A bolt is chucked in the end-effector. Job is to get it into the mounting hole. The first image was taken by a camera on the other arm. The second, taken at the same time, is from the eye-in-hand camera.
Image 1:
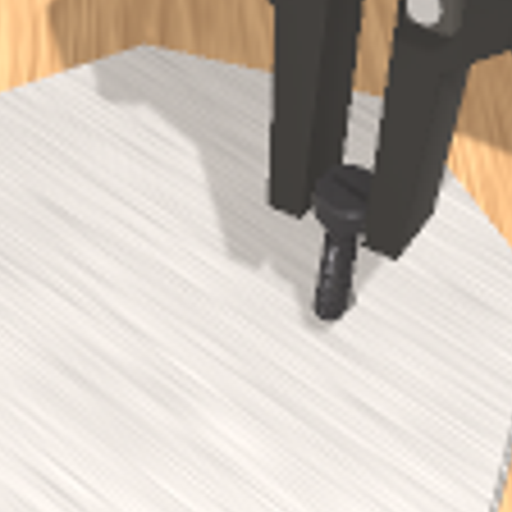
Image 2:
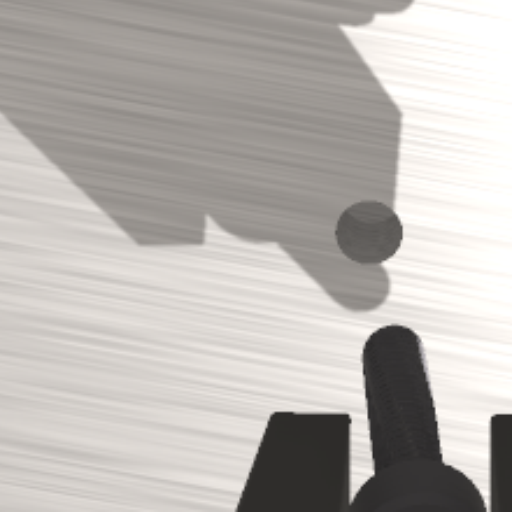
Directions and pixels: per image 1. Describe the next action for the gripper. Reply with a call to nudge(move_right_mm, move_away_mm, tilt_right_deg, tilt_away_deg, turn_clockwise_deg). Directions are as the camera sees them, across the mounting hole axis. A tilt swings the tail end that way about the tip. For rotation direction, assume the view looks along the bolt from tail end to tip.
nudge(1.2, 7.0, -5, 2, 0)
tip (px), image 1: [329, 308]
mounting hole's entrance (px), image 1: [338, 298]
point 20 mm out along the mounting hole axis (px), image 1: [342, 208]
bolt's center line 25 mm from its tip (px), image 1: [349, 196]
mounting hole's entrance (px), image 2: [369, 232]
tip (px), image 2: [393, 353]
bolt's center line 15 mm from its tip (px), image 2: [408, 462]
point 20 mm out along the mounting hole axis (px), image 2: [360, 362]
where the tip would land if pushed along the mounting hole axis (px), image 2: [394, 312]
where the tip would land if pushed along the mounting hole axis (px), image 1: [328, 336]

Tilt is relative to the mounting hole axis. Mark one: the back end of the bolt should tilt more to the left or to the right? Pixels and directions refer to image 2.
left
